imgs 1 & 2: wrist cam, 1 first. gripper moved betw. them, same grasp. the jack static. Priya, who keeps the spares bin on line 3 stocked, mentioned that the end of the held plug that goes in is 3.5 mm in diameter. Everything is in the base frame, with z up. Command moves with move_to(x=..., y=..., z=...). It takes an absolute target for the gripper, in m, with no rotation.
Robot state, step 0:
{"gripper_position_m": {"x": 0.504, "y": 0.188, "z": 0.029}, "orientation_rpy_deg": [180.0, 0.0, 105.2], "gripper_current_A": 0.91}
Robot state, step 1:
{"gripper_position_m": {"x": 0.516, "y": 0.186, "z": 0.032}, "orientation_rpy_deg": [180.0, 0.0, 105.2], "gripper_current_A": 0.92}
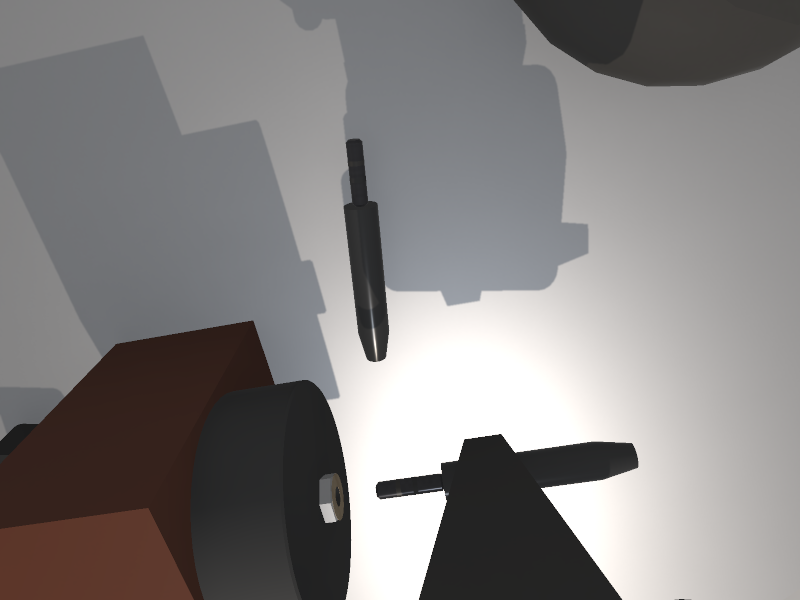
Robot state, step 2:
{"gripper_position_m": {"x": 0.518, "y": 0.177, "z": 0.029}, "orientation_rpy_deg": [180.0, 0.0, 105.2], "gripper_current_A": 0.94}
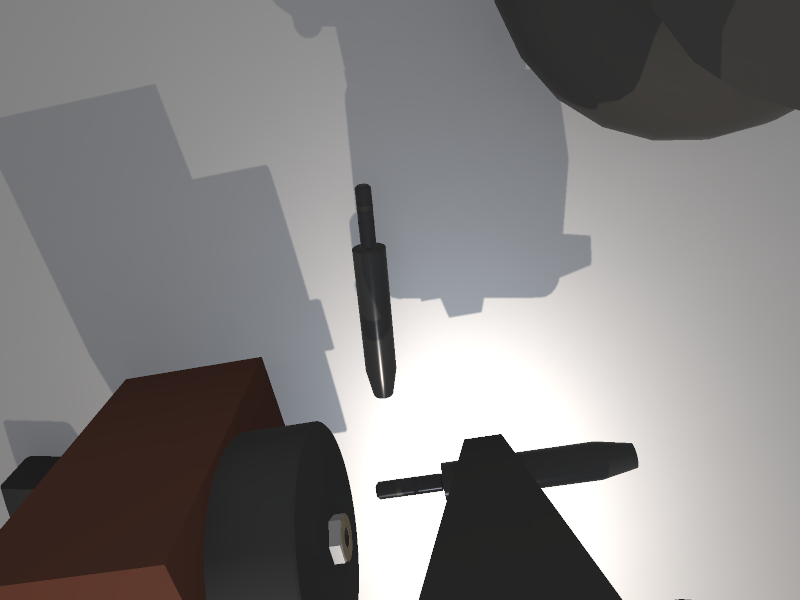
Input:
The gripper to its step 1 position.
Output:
move_to(x=0.516, y=0.186, z=0.032)
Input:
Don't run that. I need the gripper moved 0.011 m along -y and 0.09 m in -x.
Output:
move_to(x=0.428, y=0.166, z=0.029)
